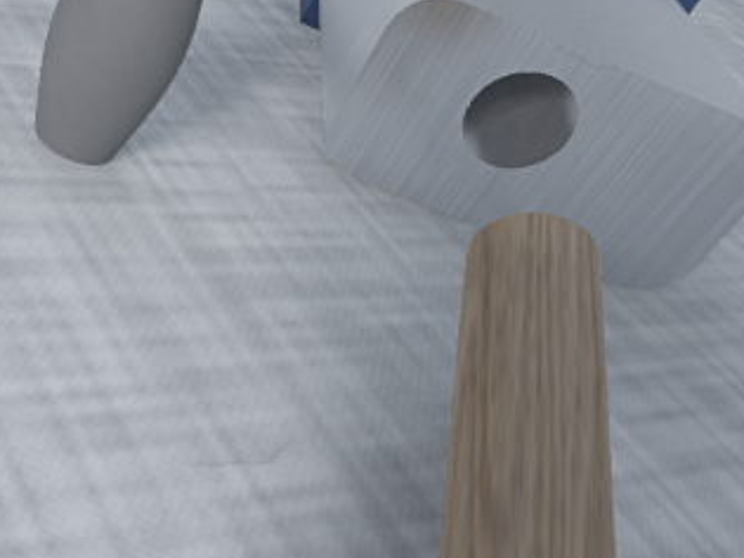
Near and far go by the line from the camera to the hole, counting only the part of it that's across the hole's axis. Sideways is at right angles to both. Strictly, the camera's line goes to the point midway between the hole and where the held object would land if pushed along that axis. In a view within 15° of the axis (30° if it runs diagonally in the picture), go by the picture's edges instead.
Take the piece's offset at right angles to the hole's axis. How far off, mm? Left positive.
4.2 mm

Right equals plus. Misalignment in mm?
-4.2 mm

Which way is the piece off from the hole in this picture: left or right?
left

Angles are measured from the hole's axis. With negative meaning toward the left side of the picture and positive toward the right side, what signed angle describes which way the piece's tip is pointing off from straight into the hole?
+9.8°

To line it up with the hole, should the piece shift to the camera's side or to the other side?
the other side

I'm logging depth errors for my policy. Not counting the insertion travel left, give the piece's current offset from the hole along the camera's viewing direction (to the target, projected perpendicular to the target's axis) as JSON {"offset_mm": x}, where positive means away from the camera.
{"offset_mm": -4.8}
